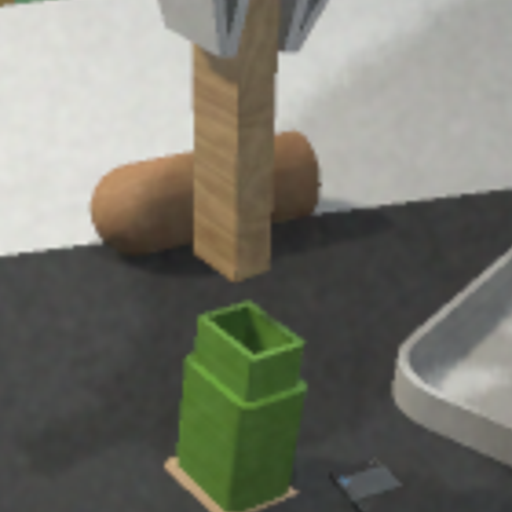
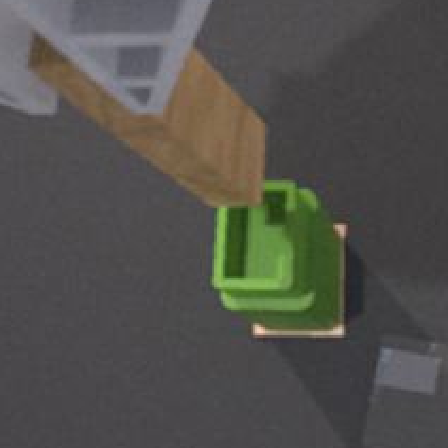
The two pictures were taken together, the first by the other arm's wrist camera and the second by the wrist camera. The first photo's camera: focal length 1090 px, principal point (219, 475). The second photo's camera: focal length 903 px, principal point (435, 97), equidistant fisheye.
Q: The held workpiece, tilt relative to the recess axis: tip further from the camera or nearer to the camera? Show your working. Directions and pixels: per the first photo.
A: If it were straight, the held workpiece would be seen about 63° from end-on
It's seen about 59° from end-on
Its rear end leans 63 - 59 = 4° nearer to the camera, so its tip points further from the camera
Answer: further

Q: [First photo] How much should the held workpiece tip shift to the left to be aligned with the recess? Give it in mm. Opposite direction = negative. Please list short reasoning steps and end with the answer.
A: Tip at (231, 261), recess at (251, 329)
Gap along the axis ≈ 12.2 mm
Pushed straight in, it lands at (226, 310)
Its miss has a component of 27.1 px to the left
Scale that way ≈ 4.5 px/mm
Offset = 27.1 / 4.5 = 6.0 mm
Answer: -6.0

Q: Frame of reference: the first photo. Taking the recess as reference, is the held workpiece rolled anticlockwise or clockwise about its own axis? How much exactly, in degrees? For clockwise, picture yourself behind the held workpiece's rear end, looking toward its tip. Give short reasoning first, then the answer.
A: Across its tip, its midline runs from (214, 267) to (248, 255)
Matched to the recess, that would run from (214, 267) to (248, 255)
So it's rolled about 0°
Answer: 0°

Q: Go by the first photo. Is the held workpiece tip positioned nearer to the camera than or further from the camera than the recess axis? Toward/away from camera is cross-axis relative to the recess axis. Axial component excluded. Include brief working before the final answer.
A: The first photo: tip at (231, 261), recess at (251, 329)
The second photo: tip at (239, 166), recess at (254, 234)
Let g be the gap along the axis, d the offset away from the first photo's camera, and s the offset to the right in the first photo
s ≈ -6.0 mm
In the first photo it looks 14.0 mm out along the axis: 0.86 g + 0.51 d + 0.01 s = 14.0
In the second photo it looks -6.6 mm across the axis (down is positive): -1.0 d - 0.06 s = -6.6
Solving: g = 12.2 mm, d = 7.0 mm
Answer: further
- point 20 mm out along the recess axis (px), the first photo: (261, 246)
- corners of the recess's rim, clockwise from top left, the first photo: (207, 317), (248, 305), (296, 341), (253, 355)
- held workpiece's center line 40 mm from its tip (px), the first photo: (233, 80)
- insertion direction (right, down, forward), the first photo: [-0.09, 0.78, 0.62]
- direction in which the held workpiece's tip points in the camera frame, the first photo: [0.00, 0.74, 0.67]
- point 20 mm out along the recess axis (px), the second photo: (224, 203)
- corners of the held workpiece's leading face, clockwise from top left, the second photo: (219, 129), (266, 125), (261, 205), (213, 207)
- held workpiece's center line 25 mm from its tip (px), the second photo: (180, 114)
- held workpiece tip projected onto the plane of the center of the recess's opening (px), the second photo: (256, 187)

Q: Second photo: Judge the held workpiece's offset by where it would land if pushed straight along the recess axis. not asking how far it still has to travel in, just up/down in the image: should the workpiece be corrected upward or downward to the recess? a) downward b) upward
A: a

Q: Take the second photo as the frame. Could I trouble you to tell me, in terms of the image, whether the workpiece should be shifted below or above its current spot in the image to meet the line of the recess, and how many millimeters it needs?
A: Below, 9.2 mm
